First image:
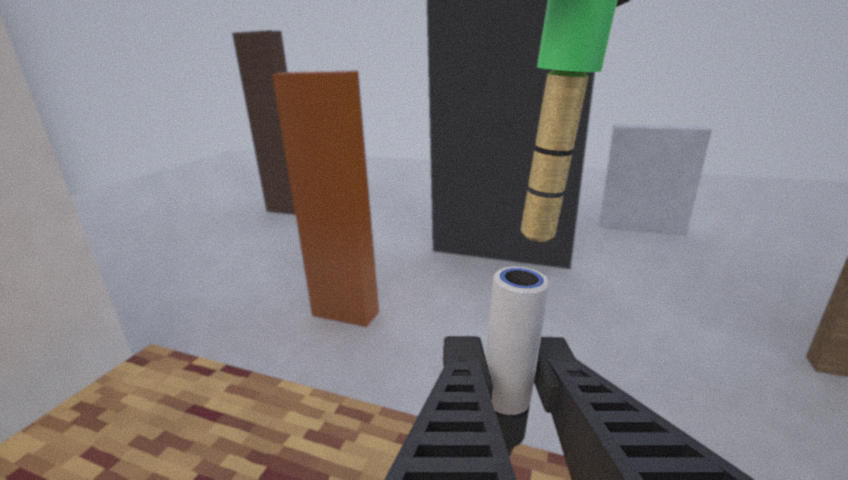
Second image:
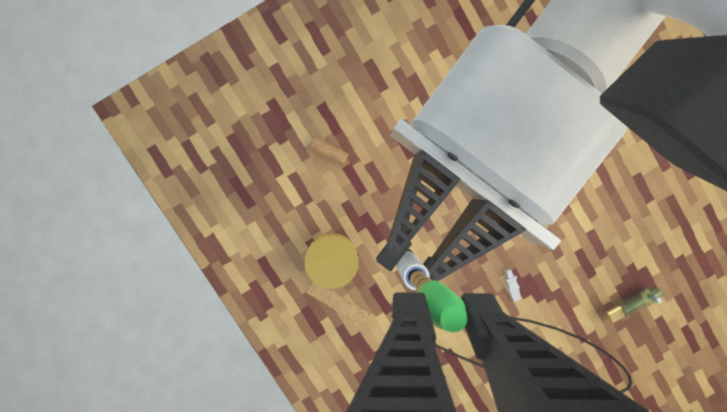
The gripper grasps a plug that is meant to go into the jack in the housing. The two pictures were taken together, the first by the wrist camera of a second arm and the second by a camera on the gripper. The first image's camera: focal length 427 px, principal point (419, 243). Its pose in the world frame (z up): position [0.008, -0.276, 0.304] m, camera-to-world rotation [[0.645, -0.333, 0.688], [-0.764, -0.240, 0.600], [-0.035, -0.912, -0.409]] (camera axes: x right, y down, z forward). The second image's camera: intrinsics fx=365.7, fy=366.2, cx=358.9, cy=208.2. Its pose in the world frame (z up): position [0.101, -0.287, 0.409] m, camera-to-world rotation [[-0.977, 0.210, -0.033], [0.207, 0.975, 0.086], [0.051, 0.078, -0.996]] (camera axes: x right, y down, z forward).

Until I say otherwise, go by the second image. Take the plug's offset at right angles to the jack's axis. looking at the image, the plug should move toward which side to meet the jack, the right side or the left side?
the right side
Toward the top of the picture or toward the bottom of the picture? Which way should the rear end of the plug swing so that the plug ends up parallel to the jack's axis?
down
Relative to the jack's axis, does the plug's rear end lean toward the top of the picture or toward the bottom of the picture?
up
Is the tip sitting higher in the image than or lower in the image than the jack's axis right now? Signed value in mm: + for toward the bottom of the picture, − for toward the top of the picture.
-1.7
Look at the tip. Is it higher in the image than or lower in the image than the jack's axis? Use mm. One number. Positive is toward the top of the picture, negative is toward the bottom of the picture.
+1.7
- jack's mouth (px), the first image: (521, 277)
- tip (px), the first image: (536, 236)
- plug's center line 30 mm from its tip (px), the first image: (568, 68)
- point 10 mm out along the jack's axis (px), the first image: (527, 232)
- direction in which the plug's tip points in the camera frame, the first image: [-0.05, 0.90, 0.44]
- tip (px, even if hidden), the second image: (417, 278)
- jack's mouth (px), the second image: (416, 277)
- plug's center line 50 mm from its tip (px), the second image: (450, 315)
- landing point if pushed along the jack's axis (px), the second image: (414, 272)
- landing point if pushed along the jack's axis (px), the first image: (530, 280)
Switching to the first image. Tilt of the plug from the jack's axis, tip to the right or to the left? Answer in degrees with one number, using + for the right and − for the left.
-2.5
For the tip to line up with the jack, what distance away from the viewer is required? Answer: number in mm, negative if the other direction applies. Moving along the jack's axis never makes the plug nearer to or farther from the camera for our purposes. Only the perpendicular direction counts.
+0.4
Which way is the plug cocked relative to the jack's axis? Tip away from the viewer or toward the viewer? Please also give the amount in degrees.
away, 2.3°
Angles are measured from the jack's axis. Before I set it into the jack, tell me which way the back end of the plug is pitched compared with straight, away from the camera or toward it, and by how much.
Toward the camera by 2.3°
